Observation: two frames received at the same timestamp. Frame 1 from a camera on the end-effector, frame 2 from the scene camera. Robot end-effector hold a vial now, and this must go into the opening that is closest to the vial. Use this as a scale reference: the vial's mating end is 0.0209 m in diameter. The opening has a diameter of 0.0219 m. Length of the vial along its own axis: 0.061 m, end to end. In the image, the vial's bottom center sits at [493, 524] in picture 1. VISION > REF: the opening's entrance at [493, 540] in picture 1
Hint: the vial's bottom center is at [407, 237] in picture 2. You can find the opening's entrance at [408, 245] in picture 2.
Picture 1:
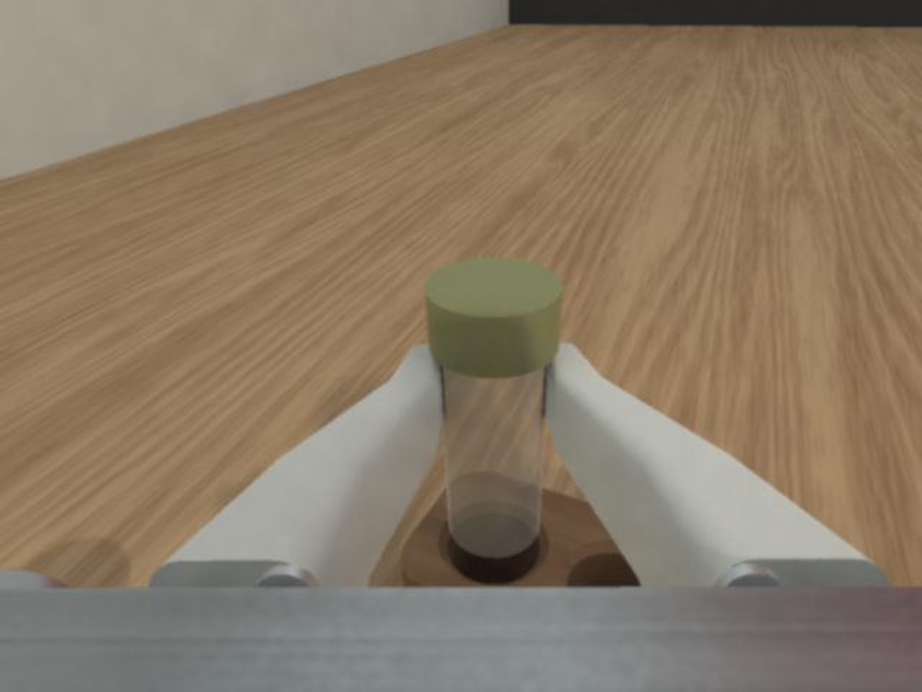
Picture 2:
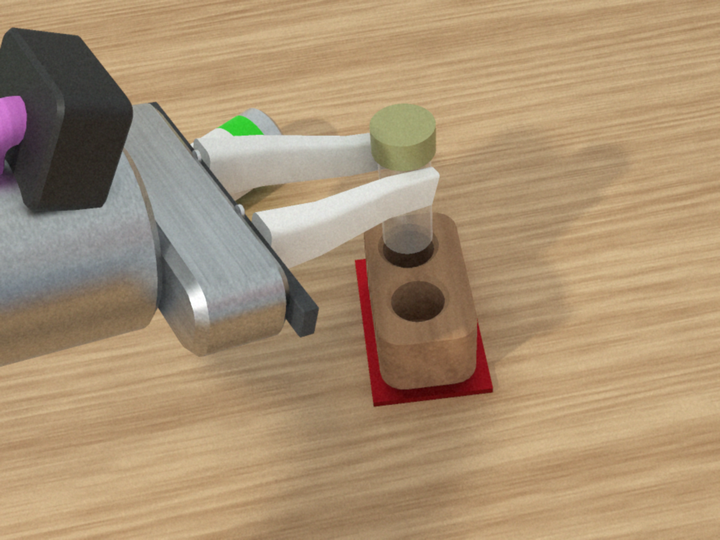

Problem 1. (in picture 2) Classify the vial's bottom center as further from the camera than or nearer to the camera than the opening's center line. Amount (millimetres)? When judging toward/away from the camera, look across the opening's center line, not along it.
Nearer, 0.2 mm
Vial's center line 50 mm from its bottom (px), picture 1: [493, 336]
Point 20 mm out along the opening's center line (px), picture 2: [406, 212]
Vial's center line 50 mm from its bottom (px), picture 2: [403, 146]
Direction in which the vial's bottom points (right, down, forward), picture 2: [0.07, 0.67, 0.74]
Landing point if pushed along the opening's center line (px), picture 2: [408, 245]
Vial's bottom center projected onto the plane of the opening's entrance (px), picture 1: [494, 540]
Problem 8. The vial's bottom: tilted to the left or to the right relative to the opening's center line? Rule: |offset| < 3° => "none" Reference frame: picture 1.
none
